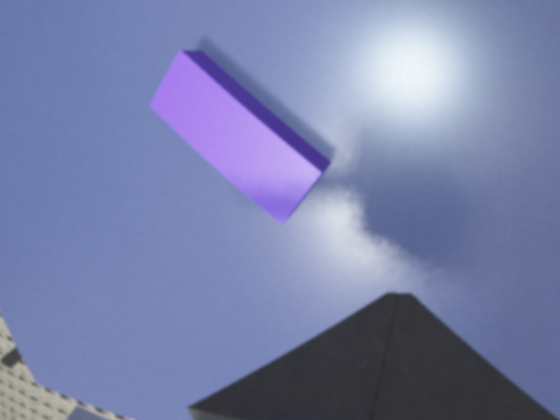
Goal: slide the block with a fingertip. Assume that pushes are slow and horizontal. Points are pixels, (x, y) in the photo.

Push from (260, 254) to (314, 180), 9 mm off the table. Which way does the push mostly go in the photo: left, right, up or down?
up

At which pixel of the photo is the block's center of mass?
(236, 133)

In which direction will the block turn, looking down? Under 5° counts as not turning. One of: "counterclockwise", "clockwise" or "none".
counterclockwise
